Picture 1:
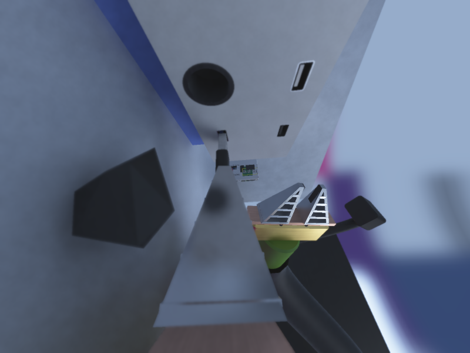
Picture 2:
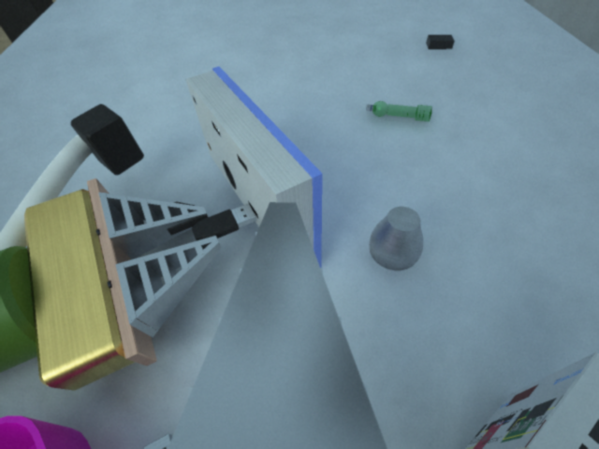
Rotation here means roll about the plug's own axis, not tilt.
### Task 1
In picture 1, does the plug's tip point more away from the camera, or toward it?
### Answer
Away

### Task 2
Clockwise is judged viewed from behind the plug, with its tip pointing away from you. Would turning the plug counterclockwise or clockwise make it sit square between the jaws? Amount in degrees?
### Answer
6° clockwise

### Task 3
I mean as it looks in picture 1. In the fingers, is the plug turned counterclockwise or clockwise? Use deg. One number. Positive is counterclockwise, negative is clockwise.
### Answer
+6
